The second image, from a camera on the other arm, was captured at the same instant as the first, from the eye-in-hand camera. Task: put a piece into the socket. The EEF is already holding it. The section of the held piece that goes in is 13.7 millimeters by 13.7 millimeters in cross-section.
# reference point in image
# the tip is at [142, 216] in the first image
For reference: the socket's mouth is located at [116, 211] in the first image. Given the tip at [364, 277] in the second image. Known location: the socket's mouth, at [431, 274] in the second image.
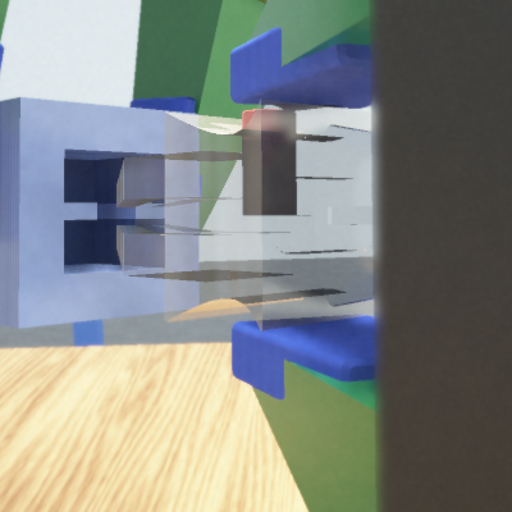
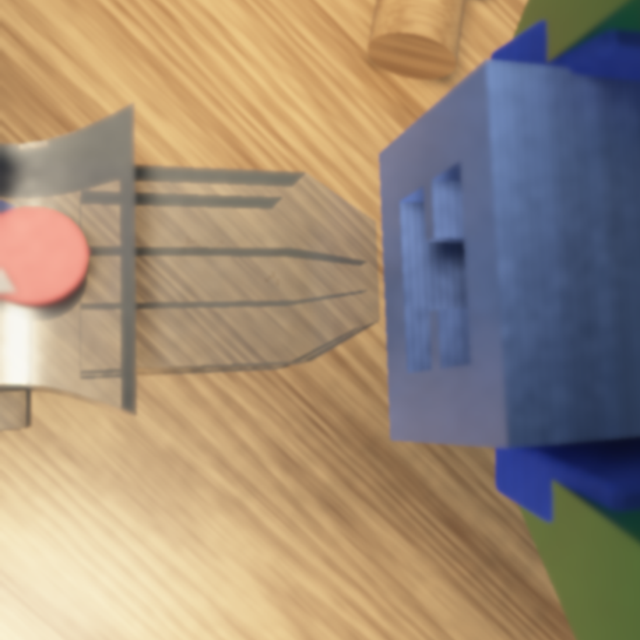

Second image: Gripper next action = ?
It's lined up and straight, so guide it straight in.

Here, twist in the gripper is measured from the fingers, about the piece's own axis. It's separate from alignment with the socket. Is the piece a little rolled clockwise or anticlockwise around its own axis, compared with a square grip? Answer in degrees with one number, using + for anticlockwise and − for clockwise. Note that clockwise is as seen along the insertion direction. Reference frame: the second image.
0
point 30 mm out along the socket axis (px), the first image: [277, 209]
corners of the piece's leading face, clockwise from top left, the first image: [116, 184], [167, 185], [167, 245], [116, 247]
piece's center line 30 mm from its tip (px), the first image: [316, 215]
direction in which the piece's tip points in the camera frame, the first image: [-0.72, 0.04, 0.70]
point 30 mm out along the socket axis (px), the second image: [17, 276]
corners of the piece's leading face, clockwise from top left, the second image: [350, 238], [375, 221], [379, 320], [354, 329]
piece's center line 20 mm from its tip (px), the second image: [90, 278]
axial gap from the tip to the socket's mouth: 6 mm
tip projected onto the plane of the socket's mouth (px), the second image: [429, 277]
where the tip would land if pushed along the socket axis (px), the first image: [117, 216]
